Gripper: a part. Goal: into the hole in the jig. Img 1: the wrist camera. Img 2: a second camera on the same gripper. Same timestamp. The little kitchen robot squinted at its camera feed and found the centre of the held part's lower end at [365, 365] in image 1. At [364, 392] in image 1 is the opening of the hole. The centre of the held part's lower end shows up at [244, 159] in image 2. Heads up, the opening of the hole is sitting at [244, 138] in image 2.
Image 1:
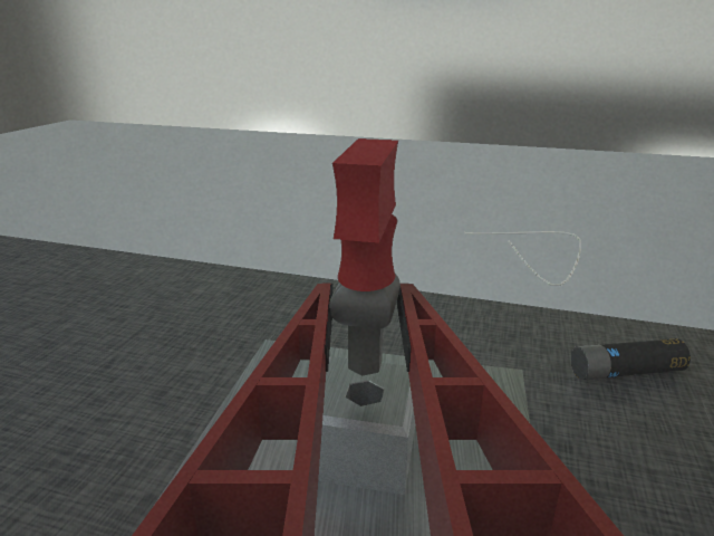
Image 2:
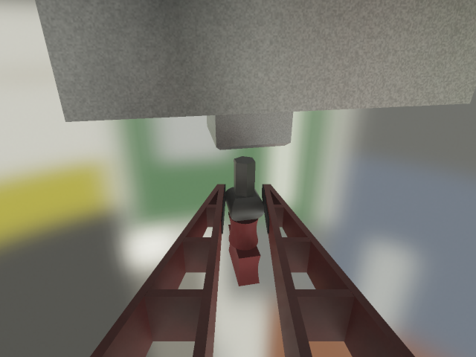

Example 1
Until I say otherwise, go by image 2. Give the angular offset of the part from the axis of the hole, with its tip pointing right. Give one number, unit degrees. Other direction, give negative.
0
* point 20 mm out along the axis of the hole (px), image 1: [365, 334]
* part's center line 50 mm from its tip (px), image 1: [367, 196]
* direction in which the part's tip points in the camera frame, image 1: [0.00, 0.91, 0.42]
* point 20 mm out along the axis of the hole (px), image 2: [244, 179]
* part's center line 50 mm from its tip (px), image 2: [243, 248]
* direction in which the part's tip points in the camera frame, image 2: [0.00, -0.90, -0.43]
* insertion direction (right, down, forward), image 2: [0.00, -0.90, -0.43]
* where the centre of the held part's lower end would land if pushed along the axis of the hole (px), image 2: [244, 139]
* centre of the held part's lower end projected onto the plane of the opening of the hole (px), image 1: [364, 393]
